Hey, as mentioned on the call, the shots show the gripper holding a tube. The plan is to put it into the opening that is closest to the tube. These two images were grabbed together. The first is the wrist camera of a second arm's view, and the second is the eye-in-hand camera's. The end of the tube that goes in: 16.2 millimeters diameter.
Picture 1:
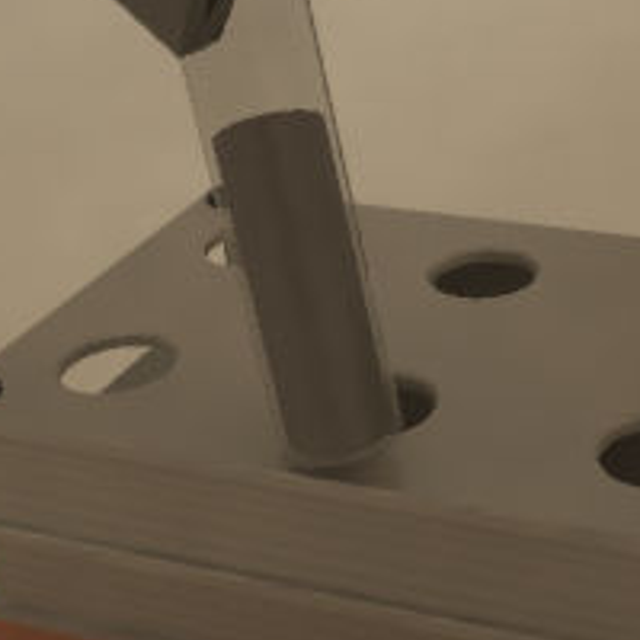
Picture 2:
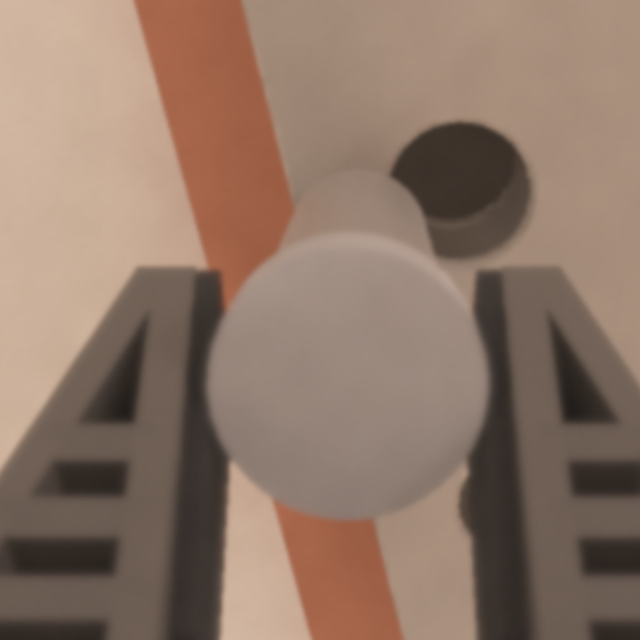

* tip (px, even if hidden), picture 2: [357, 237]
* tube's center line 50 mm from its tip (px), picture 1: [254, 72]
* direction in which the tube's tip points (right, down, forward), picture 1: [0.16, 0.89, 0.42]
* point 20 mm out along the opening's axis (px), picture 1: [359, 273]
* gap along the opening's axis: 2.0 mm
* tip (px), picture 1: [342, 440]
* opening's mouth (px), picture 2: [459, 194]
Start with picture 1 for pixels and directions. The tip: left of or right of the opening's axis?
left
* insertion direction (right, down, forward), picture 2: [0.01, -0.36, 0.93]
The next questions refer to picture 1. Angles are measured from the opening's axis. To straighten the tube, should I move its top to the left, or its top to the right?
Top to the right
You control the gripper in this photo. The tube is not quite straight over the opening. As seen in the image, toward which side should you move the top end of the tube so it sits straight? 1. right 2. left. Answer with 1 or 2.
1
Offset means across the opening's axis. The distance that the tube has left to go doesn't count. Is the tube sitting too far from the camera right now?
No
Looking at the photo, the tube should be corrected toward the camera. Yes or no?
No
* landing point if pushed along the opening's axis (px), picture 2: [357, 232]
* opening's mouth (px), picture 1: [372, 402]
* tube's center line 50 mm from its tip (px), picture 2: [352, 313]
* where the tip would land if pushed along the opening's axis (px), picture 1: [344, 453]
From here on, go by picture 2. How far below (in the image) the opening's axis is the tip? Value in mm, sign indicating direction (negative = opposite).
4.7
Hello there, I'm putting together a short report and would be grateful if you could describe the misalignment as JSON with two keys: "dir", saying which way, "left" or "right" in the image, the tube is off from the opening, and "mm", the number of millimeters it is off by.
{"dir": "left", "mm": 12.0}
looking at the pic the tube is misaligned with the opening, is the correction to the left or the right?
to the right
